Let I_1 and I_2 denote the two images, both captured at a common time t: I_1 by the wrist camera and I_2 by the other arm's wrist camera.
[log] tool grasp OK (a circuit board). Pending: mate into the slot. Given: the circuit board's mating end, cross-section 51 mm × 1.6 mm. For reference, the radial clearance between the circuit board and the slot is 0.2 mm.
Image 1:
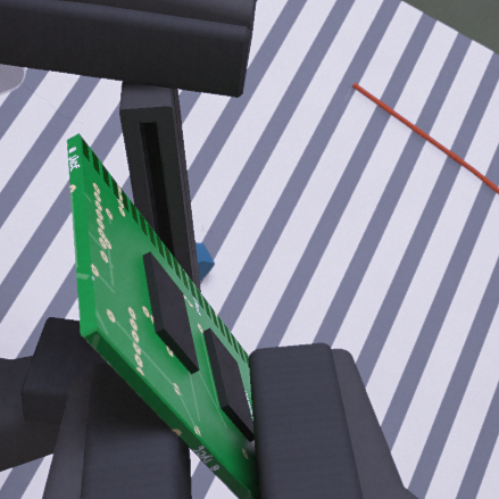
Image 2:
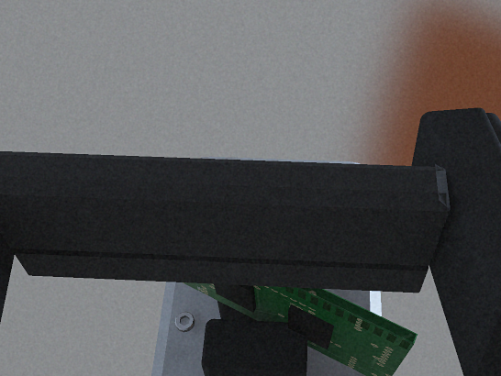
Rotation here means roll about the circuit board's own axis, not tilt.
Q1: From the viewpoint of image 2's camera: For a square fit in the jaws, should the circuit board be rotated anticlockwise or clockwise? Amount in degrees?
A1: 23.5° anticlockwise
